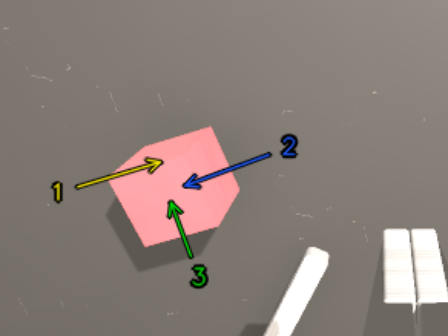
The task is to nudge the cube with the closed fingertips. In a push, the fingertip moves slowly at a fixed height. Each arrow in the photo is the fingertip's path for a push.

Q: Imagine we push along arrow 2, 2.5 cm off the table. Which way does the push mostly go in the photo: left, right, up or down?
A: left

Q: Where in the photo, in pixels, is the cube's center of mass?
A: (179, 184)

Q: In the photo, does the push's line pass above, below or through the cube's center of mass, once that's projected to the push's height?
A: Through it

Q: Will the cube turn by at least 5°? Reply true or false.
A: false
